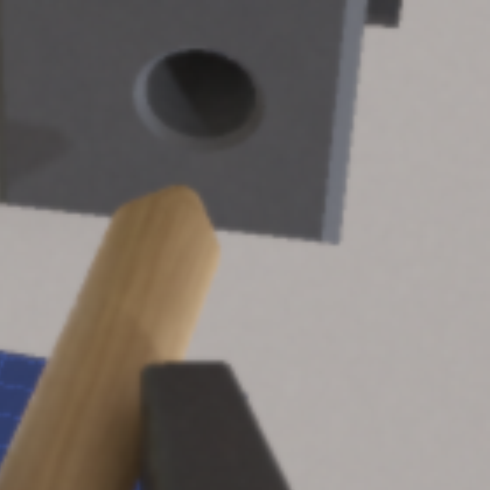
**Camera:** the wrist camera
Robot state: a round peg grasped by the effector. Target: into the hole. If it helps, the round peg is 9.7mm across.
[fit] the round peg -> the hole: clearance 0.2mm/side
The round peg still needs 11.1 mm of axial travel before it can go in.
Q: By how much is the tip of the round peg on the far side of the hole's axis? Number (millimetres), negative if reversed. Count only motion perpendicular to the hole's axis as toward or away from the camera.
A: 2.3

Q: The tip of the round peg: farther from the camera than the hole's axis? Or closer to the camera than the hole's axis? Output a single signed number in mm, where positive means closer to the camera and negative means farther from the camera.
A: -2.3

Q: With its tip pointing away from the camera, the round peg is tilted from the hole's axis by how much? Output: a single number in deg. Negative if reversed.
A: -1

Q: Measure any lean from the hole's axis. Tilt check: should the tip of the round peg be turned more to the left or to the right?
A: left

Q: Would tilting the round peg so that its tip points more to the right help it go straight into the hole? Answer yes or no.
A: no

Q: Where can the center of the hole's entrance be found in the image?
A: (199, 100)

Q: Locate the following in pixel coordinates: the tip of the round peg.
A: (181, 199)

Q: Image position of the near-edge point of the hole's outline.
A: (207, 56)

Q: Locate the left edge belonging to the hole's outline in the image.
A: (144, 89)

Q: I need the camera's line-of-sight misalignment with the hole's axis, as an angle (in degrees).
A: 38°

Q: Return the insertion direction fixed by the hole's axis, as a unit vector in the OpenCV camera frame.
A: [0.20, -0.58, 0.79]

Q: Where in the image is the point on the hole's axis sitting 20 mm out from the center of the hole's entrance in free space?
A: (169, 248)

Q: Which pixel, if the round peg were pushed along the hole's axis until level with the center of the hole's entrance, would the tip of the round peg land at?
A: (197, 120)

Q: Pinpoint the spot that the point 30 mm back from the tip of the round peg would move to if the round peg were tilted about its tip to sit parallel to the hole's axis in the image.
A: (128, 463)
